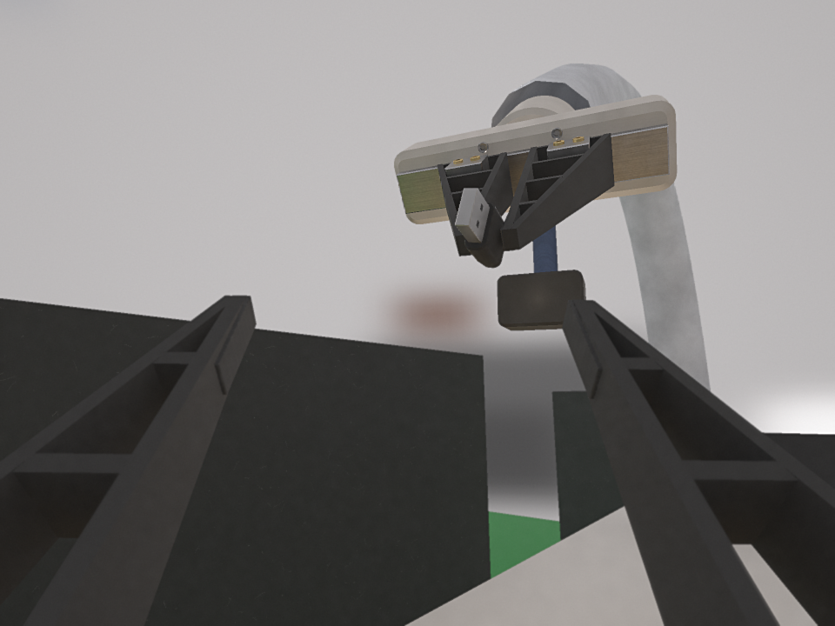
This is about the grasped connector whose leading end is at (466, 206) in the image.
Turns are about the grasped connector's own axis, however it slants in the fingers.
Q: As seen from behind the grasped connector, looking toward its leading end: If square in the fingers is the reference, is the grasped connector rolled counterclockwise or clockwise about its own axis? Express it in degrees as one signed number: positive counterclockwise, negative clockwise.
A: 12.1
